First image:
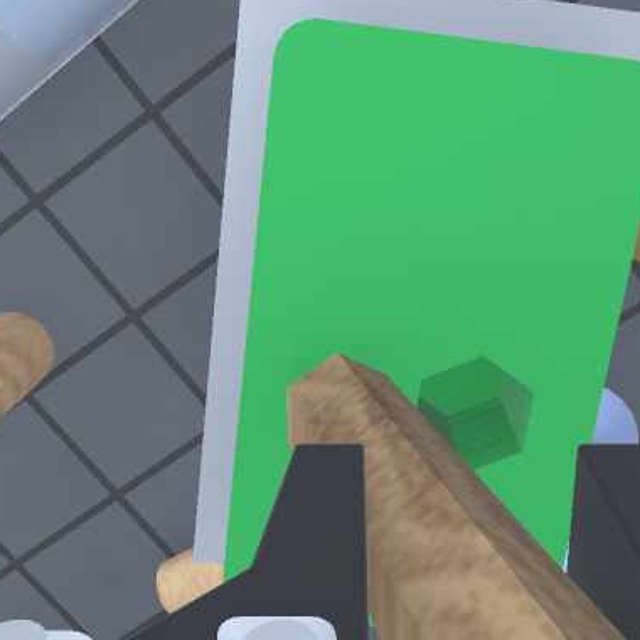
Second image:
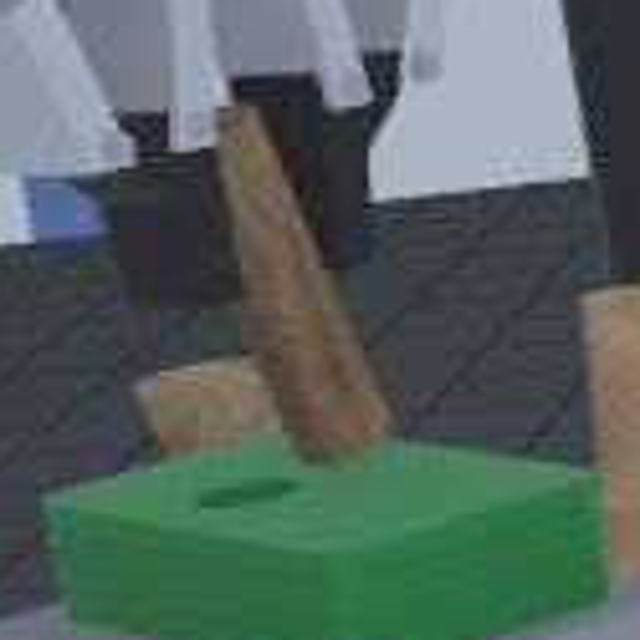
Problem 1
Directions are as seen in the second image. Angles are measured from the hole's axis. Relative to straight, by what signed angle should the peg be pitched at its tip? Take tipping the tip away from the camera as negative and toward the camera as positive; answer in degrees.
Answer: +12.0°

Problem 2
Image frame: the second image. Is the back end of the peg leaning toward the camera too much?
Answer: Yes

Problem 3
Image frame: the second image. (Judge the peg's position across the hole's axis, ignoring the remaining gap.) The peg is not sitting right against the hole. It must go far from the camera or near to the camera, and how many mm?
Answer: Near to the camera, by 9.2 mm.

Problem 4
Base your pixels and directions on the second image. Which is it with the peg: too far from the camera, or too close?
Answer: Too far from the camera, 9.2 mm.

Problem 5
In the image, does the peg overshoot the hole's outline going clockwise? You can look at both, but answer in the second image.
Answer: No.

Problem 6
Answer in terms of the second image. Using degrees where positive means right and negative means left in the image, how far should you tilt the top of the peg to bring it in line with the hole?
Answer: 13.2°

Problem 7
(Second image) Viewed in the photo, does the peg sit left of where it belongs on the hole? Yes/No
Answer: No

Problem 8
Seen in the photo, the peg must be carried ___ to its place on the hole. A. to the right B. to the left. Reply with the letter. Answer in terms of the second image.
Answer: B
